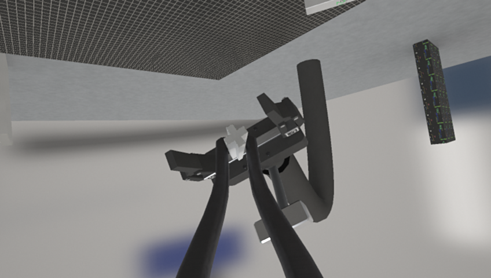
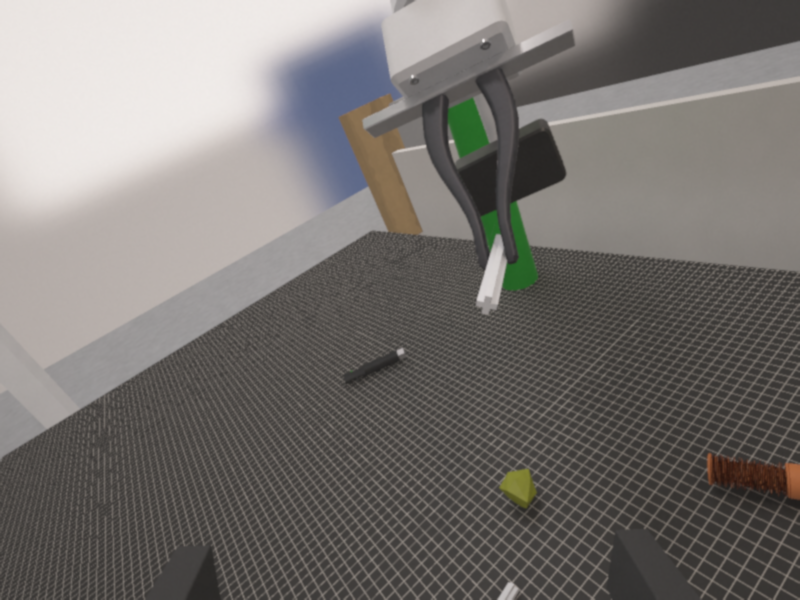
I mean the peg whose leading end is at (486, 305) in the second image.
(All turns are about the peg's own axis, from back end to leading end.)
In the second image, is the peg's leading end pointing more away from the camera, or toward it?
toward
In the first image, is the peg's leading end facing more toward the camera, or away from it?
away
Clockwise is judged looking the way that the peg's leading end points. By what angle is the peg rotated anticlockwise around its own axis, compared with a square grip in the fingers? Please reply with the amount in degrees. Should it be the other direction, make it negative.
29
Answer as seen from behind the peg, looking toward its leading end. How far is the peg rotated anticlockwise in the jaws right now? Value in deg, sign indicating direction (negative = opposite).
29
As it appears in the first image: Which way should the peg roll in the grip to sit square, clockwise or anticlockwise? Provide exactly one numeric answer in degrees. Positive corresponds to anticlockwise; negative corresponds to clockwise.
-29
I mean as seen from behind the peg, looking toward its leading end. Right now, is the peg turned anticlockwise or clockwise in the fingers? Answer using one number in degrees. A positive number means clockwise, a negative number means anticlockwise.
-29
